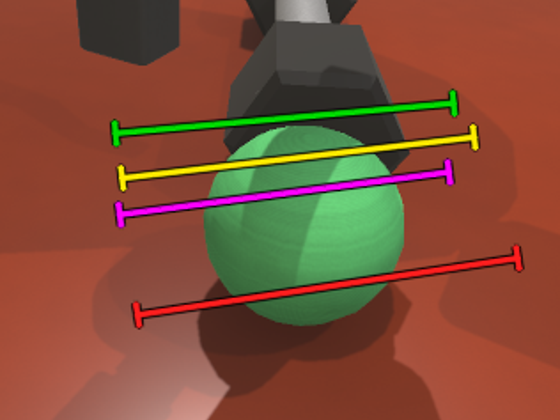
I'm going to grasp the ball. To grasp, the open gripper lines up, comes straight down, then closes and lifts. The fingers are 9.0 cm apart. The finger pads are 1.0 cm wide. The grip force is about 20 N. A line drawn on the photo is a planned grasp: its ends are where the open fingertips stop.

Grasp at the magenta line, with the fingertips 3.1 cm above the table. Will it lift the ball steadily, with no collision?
Yes
